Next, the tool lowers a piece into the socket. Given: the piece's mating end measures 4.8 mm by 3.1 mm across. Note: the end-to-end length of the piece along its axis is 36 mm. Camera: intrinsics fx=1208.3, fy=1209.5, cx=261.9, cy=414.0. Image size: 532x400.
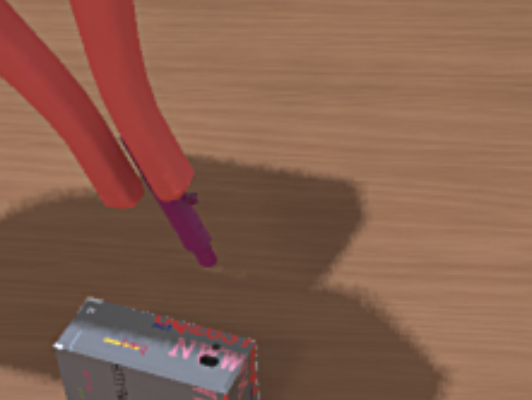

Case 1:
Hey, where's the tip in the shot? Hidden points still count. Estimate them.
[210, 263]
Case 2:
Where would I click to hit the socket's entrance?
[208, 360]
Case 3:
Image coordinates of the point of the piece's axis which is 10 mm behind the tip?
[190, 229]
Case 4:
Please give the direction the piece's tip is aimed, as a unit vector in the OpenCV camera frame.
[0.42, 0.69, 0.59]
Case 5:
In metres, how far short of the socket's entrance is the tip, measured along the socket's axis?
0.027 m
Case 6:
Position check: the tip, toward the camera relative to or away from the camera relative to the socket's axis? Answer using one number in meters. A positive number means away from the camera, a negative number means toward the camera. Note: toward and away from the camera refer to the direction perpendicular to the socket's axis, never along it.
0.004
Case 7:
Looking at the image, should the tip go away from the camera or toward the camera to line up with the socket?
Toward
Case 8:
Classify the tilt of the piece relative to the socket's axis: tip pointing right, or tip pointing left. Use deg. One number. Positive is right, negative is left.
22
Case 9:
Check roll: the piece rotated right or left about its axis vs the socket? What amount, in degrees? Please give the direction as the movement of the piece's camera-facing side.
Unclear from this view: somewhere between 17 deg left and 22 deg right. I'd look again from closer, or from another side.
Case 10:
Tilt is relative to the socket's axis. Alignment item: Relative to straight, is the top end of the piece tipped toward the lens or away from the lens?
The top end is tipped 11° away from the lens.
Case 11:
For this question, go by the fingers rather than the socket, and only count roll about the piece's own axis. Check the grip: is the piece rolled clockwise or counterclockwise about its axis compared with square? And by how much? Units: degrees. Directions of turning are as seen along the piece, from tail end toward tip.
Hard to tell from this view: somewhere between 10 deg clockwise and 28 deg counterclockwise. I'd look again from closer, or from another side.
